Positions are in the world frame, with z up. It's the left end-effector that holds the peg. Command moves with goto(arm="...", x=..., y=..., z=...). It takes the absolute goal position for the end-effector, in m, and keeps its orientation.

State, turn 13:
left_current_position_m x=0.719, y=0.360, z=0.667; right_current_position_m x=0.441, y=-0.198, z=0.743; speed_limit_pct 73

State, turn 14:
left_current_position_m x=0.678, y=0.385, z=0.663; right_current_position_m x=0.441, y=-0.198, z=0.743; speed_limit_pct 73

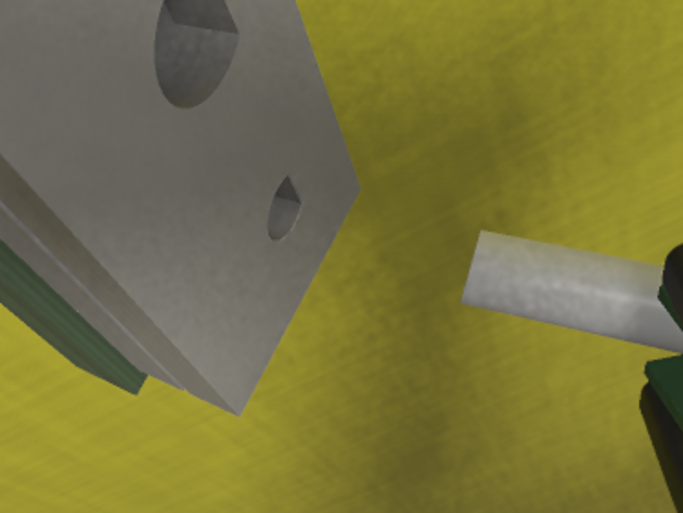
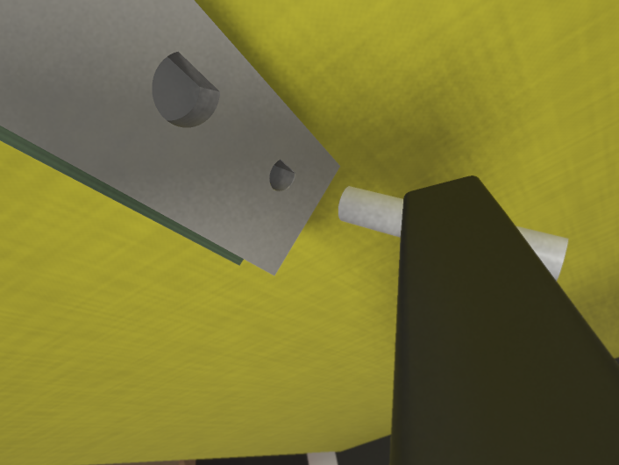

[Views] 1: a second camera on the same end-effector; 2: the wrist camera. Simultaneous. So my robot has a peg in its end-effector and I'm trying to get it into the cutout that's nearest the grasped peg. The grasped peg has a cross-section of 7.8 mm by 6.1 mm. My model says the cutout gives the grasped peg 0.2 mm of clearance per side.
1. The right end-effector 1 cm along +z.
goto(arm="right", x=0.441, y=-0.198, z=0.753)
